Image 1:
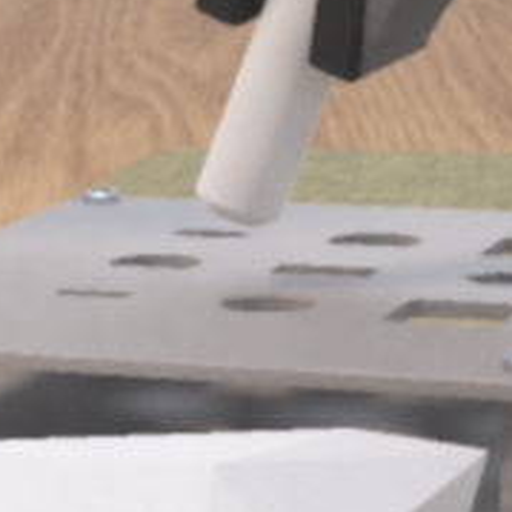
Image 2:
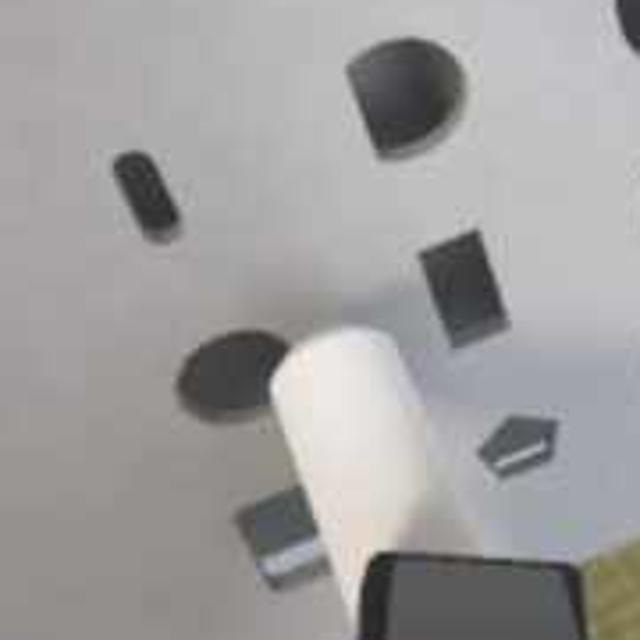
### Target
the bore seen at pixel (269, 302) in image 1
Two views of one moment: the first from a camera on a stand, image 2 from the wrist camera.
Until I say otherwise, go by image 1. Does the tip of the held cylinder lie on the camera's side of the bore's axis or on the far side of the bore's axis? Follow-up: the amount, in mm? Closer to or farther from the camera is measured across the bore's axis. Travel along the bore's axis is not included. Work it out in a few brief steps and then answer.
Image 1: leading end at [233, 215], bore at [269, 302]
Image 2: leading end at [326, 351], bore at [240, 381]
Let g be the gap along the axis, d the offset away from image 1's camera, and s the offset to the right in image 1
s ≈ -4.0 mm
In image 1 it looks 10.2 mm out along the axis: 0.98 g + 0.19 d = 10.2
In image 2 it looks 7.0 mm across the axis (right is positive): 0.87 d + 0.49 s = 7.0
Solving: g = 8.4 mm, d = 10.3 mm
Answer: Far side, 10.3 mm

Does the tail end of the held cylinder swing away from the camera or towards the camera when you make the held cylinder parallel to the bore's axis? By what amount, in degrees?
Away, 4°

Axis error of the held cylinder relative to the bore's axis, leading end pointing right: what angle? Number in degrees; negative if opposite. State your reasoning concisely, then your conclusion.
Leading end at [233, 215]
20 mm back along its center line: [294, 54]
If it were straight, that would be at [234, 43]
The difference has a component of 60.7 px right
At about 8.85 px/mm, that's 60.7 / 8.85 = 6.9 mm
Its tail end leans asin(6.9 / 20) = 20° that way, so its leading end points left
Answer: -20
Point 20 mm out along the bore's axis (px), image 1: [269, 128]
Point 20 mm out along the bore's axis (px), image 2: [278, 560]
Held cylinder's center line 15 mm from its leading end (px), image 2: [393, 523]
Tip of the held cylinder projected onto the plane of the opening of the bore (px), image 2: [307, 287]
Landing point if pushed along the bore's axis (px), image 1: [233, 286]
